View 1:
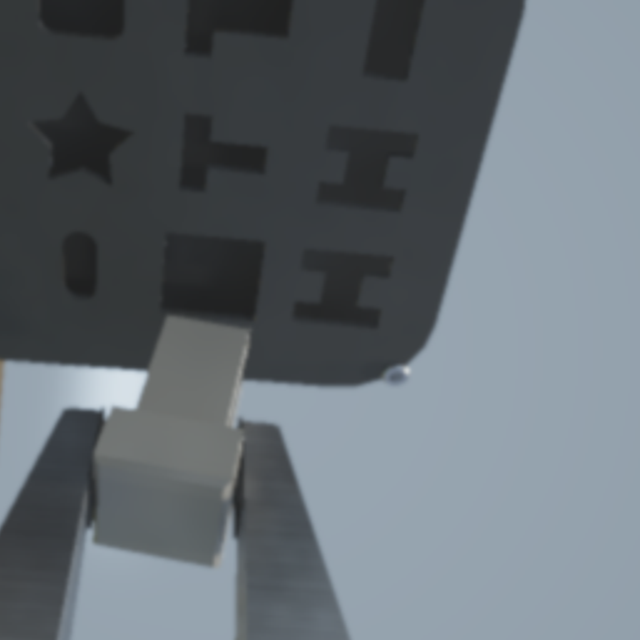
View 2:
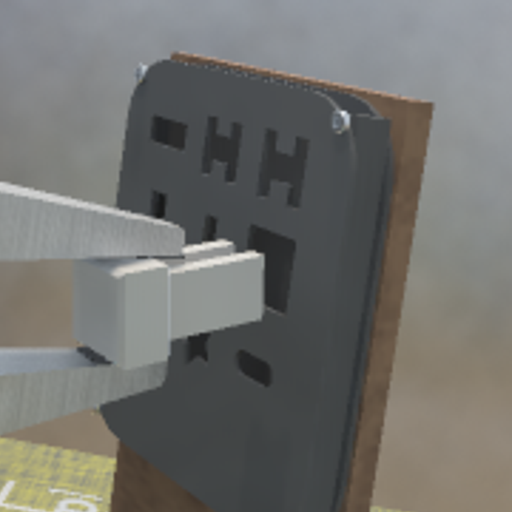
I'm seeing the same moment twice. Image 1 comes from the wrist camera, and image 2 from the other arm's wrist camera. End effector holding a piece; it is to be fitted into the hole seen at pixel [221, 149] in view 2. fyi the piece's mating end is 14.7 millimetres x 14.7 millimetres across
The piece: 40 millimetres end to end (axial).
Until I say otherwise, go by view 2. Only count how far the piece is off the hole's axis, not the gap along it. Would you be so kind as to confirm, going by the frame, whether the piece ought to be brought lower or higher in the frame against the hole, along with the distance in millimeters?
Higher, 31 mm
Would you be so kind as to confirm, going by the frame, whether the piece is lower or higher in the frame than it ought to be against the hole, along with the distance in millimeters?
Lower, 31 mm
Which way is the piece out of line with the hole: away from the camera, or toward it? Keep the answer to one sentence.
It is out of line toward the camera.
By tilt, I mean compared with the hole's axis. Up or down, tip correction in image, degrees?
Down 9°
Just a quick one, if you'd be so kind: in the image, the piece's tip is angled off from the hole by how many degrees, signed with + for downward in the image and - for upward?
-9°
